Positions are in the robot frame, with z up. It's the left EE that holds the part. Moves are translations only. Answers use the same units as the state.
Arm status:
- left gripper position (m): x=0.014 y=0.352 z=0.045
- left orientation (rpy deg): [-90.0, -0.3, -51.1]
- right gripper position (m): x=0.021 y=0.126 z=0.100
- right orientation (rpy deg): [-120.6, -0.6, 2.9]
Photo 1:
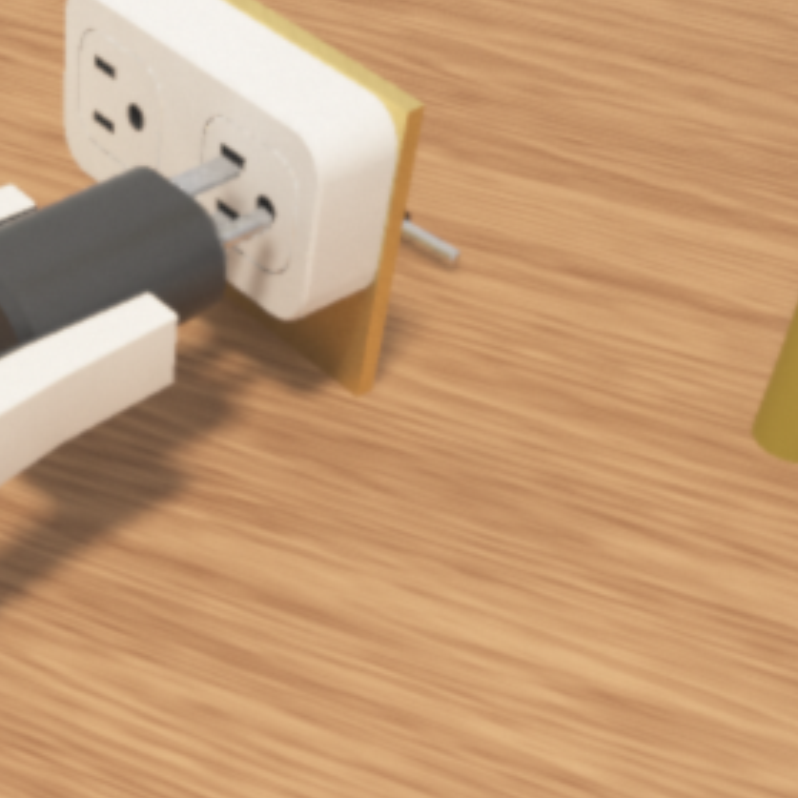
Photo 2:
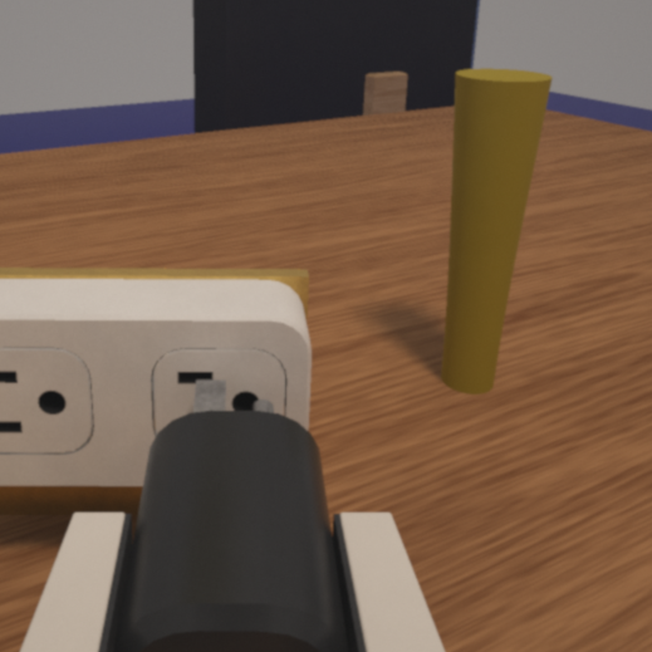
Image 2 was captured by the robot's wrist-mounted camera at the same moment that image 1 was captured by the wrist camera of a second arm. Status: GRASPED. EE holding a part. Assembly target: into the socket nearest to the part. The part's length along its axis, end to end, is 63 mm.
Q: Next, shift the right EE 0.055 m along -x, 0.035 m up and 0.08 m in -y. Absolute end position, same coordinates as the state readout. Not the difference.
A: x=-0.034 y=0.046 z=0.135
